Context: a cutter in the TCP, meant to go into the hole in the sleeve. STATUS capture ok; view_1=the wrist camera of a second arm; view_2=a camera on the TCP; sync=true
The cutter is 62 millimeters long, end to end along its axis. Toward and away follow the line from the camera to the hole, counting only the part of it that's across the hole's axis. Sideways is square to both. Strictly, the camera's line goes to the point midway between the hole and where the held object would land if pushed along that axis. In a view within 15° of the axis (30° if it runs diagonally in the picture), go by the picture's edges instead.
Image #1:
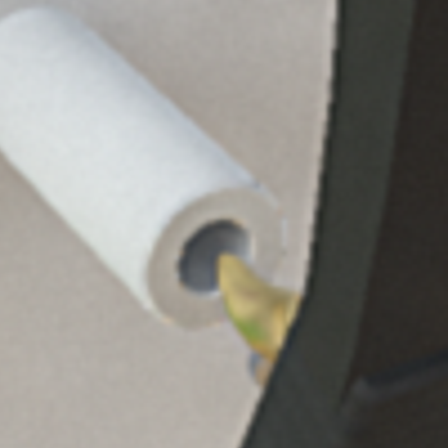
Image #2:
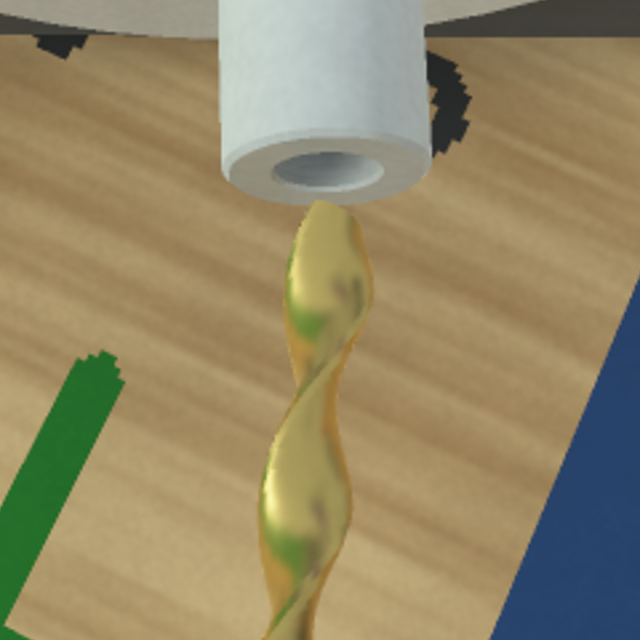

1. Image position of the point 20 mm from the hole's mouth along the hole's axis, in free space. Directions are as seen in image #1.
(357, 397)

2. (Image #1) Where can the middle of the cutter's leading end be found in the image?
(240, 279)

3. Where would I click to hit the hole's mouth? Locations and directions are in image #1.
(216, 258)

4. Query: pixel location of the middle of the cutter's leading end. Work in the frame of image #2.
(336, 220)

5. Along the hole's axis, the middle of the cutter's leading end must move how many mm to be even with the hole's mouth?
2.8 mm

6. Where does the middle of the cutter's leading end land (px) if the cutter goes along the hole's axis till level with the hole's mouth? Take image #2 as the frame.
(334, 175)

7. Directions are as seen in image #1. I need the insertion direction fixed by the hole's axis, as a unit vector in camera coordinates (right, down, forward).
[-0.52, -0.50, 0.70]

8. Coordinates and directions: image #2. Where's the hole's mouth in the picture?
(326, 172)

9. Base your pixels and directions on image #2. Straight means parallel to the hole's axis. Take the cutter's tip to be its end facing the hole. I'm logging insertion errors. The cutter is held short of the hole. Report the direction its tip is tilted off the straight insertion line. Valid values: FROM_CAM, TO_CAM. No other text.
FROM_CAM

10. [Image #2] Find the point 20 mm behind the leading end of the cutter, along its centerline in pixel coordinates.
(300, 551)

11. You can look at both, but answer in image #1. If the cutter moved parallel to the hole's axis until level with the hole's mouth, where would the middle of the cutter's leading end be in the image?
(222, 261)

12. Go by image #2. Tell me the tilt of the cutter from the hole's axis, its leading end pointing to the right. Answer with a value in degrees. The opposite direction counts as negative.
8

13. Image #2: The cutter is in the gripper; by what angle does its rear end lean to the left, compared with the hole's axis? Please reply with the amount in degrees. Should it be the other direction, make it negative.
8

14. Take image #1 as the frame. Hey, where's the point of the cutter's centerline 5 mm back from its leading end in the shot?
(264, 307)

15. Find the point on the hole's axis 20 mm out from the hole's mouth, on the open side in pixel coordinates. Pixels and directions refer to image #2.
(341, 516)

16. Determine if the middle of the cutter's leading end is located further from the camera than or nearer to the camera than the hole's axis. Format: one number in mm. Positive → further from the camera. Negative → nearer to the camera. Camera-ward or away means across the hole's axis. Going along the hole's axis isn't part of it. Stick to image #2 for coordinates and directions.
0.5
